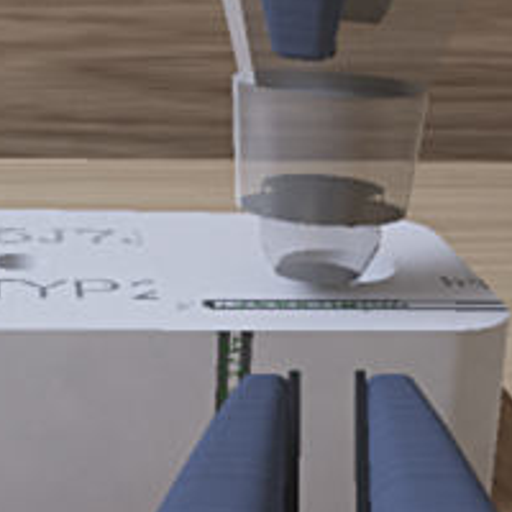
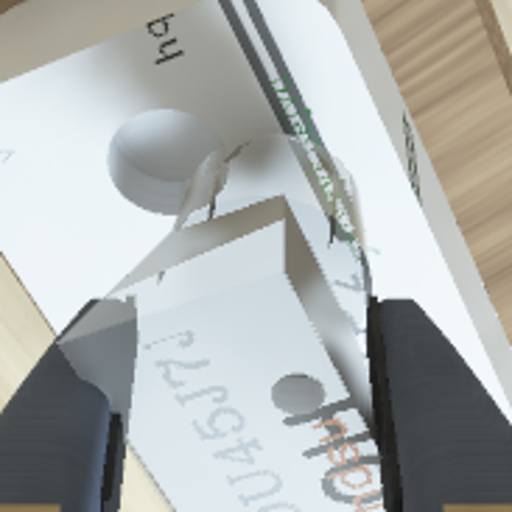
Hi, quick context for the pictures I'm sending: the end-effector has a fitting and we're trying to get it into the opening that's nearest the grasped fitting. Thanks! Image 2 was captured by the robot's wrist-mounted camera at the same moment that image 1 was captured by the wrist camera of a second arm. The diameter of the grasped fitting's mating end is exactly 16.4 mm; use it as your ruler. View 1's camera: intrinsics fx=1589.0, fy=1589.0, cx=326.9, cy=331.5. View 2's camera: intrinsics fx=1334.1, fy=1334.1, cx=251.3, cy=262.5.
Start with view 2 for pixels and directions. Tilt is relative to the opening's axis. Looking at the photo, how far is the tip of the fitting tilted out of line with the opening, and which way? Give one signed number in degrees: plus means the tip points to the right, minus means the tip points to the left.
2°

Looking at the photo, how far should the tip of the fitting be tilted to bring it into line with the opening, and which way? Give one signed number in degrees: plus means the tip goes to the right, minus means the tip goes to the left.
-2°

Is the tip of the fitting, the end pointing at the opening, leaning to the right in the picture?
Yes

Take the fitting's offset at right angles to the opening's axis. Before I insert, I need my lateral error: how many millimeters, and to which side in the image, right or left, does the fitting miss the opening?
14.9 mm, right

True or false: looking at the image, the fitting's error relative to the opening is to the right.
True

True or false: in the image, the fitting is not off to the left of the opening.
True

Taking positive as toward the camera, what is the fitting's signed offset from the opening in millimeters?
+2.0 mm

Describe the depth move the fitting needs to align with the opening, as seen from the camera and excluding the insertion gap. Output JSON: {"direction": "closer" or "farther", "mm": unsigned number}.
{"direction": "farther", "mm": 2.0}

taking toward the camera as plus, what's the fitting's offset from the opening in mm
+2.0 mm
